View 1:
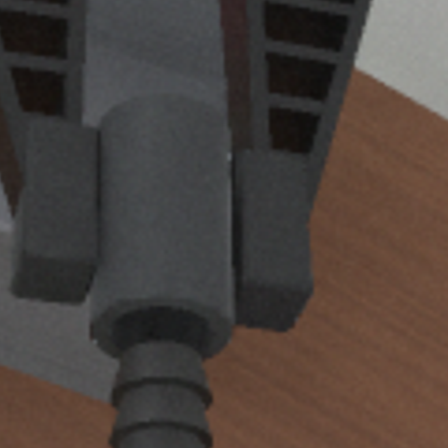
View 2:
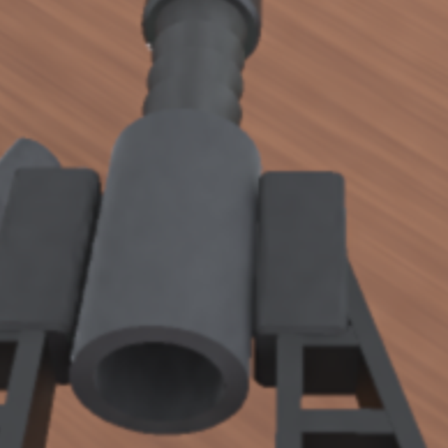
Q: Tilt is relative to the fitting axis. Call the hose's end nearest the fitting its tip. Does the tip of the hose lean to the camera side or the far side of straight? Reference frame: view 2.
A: It leans to the camera side, by 2.1°.
